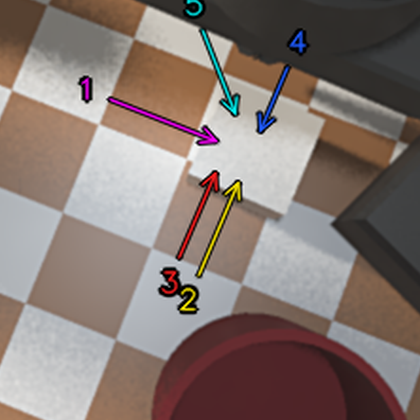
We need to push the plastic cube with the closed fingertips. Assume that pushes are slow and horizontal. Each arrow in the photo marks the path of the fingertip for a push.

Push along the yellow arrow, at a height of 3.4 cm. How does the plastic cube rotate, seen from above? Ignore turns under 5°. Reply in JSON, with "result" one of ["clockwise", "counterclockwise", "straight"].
{"result": "straight"}
